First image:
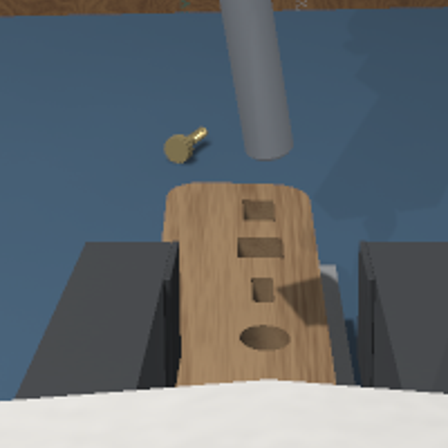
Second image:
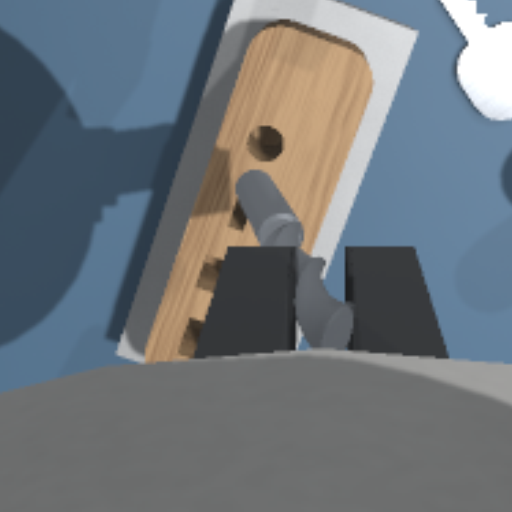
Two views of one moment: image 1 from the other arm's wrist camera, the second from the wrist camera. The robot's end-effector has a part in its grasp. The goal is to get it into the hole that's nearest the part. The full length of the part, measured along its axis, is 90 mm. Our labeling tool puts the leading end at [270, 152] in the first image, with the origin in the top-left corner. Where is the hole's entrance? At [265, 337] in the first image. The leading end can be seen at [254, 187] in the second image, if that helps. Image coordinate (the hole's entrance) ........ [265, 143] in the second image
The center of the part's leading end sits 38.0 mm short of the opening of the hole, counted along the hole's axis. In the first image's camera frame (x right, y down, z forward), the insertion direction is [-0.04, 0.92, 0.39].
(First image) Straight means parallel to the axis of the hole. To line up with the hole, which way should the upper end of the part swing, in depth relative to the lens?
Away from the lens
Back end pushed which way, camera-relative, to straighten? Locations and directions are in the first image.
Away from the camera.
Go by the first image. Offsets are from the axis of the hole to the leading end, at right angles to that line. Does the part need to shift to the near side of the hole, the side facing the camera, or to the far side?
near
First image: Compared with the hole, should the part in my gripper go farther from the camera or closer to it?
It should go closer to the camera.
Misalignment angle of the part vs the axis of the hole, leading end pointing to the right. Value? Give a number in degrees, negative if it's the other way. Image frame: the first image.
11
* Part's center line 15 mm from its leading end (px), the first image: [258, 78]
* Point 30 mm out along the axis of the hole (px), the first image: [271, 197]
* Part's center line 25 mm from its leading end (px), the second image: [270, 215]
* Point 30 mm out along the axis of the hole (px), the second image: [258, 168]
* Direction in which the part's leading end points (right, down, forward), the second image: [-0.20, -0.25, 0.95]
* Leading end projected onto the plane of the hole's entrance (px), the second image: [263, 154]
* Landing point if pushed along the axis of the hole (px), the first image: [262, 330]
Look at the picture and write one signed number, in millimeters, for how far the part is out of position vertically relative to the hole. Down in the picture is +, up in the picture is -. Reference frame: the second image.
+3 mm
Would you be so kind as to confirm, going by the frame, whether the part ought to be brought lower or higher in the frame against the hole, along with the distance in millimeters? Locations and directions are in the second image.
Higher, 3 mm
